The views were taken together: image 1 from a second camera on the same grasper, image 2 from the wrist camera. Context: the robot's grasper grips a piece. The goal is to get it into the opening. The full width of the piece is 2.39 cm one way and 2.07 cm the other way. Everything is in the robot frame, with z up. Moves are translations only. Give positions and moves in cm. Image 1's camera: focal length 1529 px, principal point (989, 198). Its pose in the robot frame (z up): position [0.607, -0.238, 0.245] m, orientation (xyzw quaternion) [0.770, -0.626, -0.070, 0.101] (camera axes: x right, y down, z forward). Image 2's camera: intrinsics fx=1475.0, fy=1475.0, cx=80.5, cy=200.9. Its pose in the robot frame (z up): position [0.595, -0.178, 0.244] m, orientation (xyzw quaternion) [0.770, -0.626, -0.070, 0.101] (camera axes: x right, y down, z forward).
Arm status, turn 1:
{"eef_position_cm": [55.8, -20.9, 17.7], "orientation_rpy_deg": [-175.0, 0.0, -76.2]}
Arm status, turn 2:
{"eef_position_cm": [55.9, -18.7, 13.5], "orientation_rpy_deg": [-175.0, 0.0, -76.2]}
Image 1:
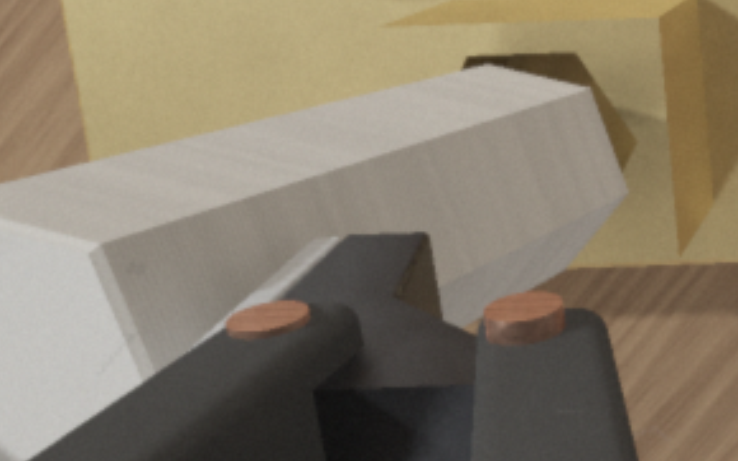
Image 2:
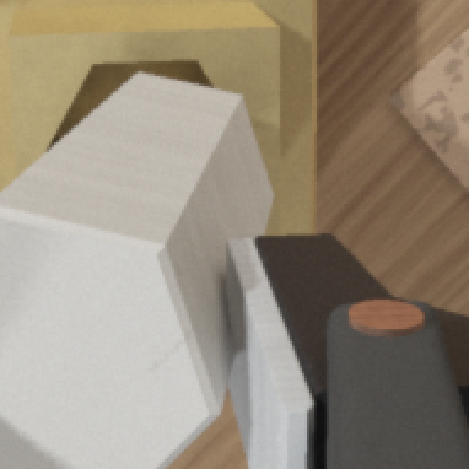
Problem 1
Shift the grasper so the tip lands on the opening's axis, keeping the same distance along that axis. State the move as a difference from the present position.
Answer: [0.0, 0.2, 0.0]
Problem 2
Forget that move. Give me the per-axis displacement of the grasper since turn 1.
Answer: [0.1, 2.2, -4.2]
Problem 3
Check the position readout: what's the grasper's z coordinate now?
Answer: 13.5
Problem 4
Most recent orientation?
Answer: [-175.0, 0.0, -76.2]
